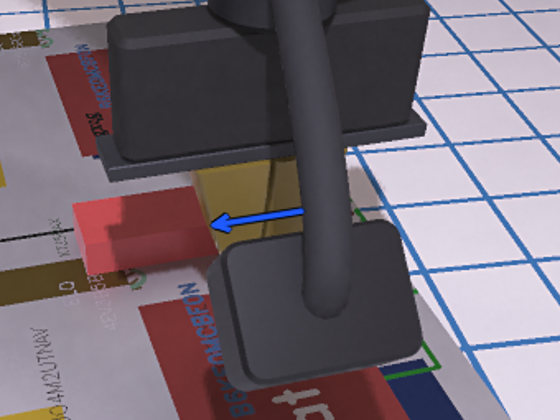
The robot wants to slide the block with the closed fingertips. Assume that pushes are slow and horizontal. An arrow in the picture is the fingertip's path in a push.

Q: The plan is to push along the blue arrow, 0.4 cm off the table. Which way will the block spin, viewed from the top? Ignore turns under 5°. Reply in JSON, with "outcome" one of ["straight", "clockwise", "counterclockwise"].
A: {"outcome": "straight"}
